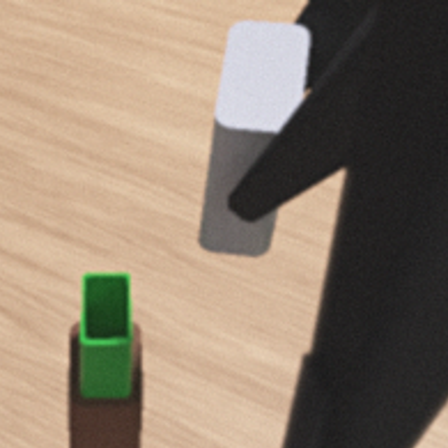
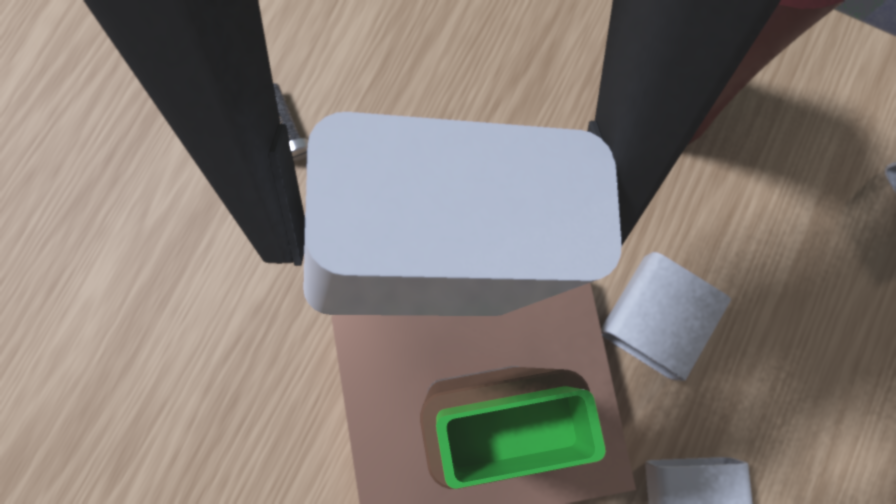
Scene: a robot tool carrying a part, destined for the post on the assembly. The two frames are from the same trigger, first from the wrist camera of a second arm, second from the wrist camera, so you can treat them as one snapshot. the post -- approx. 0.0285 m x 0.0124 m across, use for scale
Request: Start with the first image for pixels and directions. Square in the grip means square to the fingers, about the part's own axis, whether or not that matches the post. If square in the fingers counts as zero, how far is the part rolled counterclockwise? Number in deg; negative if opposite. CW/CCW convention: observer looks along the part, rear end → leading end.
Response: 0
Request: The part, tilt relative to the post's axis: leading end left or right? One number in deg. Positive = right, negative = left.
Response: -1
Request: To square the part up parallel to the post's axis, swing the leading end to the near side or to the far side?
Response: Near side
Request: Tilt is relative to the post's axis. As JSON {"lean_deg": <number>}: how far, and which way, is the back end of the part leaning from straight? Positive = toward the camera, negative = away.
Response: {"lean_deg": 12}
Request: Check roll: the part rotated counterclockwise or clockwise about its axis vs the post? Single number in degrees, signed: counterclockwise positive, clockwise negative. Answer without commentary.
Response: -10
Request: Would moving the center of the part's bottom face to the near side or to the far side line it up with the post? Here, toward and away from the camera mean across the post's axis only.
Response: Near side
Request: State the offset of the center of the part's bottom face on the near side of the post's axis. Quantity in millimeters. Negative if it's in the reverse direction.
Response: -16
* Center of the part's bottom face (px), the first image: (239, 204)
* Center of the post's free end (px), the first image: (106, 306)
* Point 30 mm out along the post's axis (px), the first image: (108, 194)
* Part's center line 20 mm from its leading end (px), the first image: (252, 132)
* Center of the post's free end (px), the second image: (520, 438)
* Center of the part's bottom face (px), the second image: (413, 261)
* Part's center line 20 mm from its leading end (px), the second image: (441, 230)
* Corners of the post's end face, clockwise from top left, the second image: (434, 417), (592, 388), (607, 459), (447, 490)
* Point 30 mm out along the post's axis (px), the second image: (550, 465)
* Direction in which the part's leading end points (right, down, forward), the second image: [-0.22, 0.20, 0.95]
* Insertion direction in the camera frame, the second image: [-0.02, 0.17, 0.99]
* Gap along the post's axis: 19 mm
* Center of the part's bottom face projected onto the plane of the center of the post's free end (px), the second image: (418, 278)
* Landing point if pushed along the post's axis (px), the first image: (230, 273)
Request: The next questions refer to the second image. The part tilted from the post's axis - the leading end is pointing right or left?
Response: Left
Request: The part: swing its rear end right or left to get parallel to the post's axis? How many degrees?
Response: Left, 12°
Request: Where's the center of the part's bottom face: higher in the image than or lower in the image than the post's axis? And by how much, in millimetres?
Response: Higher, 28 mm
